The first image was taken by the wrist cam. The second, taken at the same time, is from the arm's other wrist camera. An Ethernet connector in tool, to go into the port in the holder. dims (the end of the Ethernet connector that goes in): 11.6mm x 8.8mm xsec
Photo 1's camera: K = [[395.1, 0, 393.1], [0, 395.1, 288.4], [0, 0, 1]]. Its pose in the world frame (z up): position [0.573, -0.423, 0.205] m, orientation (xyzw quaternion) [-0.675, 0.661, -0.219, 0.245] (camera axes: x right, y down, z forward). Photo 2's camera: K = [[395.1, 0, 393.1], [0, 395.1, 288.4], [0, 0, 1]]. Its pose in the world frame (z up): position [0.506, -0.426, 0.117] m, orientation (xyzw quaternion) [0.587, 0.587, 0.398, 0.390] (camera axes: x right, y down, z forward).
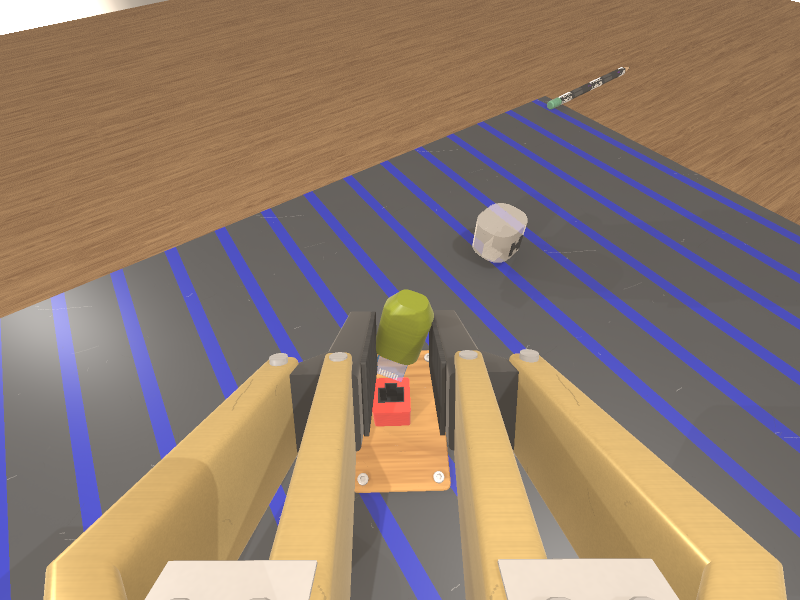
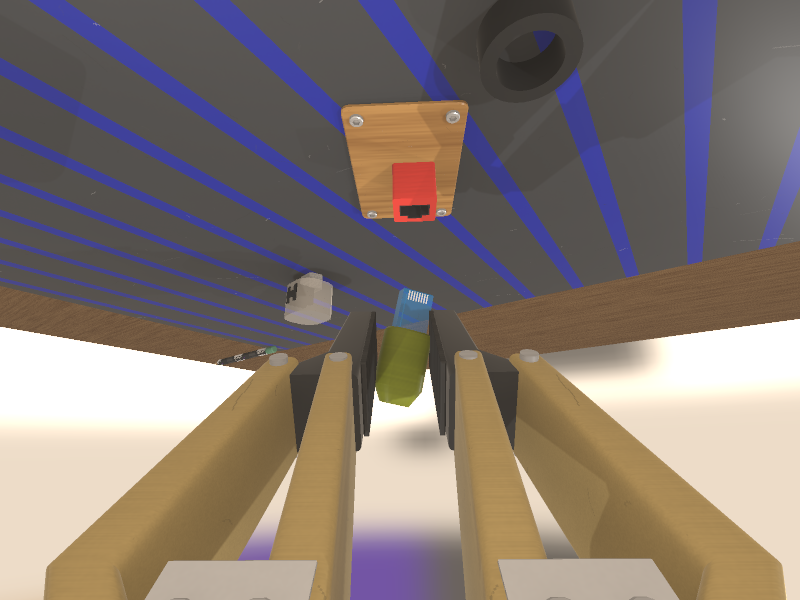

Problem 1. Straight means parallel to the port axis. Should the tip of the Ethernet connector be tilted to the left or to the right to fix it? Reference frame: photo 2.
The tip should be tilted to the left.

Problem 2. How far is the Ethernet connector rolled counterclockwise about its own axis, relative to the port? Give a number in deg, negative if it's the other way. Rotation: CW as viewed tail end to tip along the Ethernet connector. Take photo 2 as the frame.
-18.1

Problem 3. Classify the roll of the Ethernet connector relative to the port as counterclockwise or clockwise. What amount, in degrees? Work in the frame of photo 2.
18.1 degrees clockwise

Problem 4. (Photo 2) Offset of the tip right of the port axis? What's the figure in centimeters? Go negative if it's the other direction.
0.0

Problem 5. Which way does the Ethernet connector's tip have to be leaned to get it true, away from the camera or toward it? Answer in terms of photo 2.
Away

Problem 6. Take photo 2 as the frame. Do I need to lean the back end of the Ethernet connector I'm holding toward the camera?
Yes.

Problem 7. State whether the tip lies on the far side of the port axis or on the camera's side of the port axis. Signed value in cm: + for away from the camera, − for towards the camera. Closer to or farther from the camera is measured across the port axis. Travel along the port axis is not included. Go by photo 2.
-0.8

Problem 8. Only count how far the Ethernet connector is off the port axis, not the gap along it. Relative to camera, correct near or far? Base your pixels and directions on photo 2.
Far
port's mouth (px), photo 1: (391, 394)
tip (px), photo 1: (389, 370)
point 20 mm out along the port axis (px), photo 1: (389, 376)
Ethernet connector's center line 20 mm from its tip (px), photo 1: (399, 339)
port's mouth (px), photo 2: (414, 210)
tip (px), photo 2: (416, 292)
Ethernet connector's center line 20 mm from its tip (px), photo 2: (405, 345)
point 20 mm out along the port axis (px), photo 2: (416, 251)
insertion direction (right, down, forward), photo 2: [-0.01, -0.93, 0.38]
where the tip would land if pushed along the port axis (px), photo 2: (413, 199)
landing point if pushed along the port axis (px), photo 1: (392, 410)

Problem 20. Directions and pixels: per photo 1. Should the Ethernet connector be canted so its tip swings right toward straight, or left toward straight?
Right
